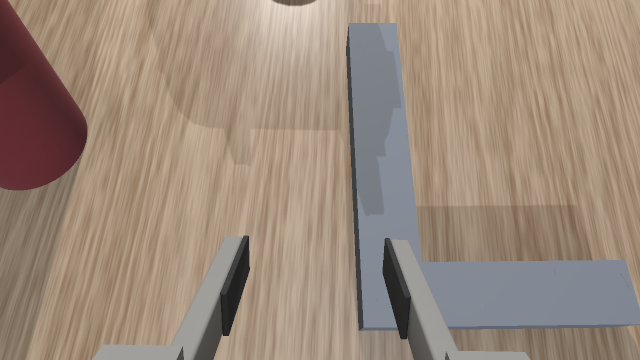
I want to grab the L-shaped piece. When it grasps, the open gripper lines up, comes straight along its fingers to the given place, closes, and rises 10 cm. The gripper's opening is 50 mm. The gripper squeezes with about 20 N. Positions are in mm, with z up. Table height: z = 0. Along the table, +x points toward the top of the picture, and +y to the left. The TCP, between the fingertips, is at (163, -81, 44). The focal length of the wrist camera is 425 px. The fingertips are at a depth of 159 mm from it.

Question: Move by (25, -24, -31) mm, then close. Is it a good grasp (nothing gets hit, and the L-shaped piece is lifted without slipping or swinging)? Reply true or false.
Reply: true

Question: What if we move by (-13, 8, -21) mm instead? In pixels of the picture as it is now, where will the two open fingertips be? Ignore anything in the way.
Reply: (235, 295) and (357, 297)

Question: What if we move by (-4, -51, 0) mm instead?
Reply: (387, 264) and (521, 266)

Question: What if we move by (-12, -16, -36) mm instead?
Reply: (295, 298) and (409, 300)

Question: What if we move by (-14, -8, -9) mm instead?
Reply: (271, 294) and (402, 297)

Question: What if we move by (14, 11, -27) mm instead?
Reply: (235, 236) and (347, 239)

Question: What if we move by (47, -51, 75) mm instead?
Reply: (418, 3) and (613, 7)
